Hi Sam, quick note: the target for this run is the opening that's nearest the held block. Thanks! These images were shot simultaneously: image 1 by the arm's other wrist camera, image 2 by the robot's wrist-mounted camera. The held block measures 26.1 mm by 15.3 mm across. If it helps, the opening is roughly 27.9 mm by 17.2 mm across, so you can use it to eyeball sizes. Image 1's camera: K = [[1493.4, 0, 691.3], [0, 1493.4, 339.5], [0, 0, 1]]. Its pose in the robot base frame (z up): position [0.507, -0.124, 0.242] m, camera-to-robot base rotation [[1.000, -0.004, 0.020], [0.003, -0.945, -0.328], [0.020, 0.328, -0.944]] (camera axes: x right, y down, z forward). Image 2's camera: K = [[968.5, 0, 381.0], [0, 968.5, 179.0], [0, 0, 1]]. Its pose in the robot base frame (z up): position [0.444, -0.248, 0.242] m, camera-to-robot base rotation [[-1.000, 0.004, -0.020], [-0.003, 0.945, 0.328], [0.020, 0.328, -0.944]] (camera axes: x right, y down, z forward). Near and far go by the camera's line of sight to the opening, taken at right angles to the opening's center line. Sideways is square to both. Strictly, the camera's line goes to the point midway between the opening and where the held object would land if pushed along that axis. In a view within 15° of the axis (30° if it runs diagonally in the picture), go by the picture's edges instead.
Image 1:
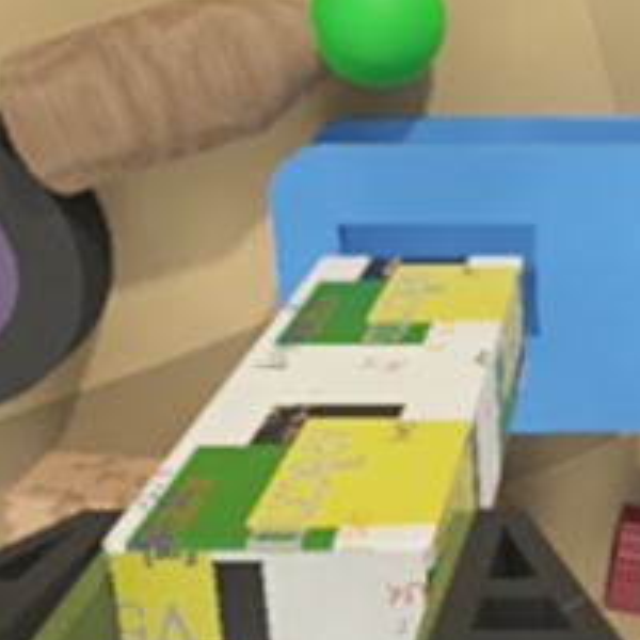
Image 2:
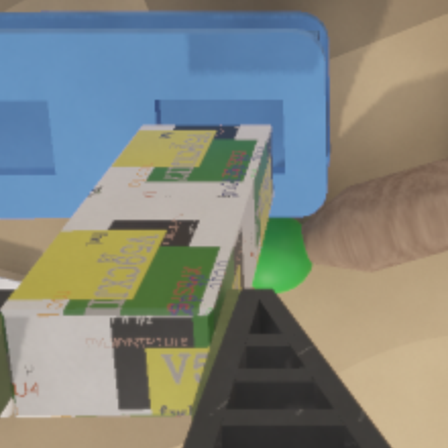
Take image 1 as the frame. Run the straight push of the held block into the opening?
Yes. It's lined up and straight, so push it straight in.
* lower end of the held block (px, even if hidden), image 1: (426, 311)
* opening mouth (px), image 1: (439, 281)
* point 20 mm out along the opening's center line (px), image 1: (418, 326)
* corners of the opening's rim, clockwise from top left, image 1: (337, 223), (535, 223), (539, 338), (346, 338)
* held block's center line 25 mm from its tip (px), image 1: (395, 376)
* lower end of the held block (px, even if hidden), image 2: (209, 160)
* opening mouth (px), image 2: (220, 137)
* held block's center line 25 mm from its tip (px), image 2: (189, 202)
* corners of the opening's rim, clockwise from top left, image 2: (154, 100), (283, 99), (285, 174), (160, 174)
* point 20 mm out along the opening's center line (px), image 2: (207, 166)
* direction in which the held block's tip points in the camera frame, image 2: [-0.02, -0.33, 0.94]
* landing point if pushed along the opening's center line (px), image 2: (219, 139)
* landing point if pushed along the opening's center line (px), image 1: (441, 279)

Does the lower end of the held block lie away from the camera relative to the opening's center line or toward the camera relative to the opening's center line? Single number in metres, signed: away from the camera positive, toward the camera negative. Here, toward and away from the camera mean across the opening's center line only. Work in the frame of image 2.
0.0005
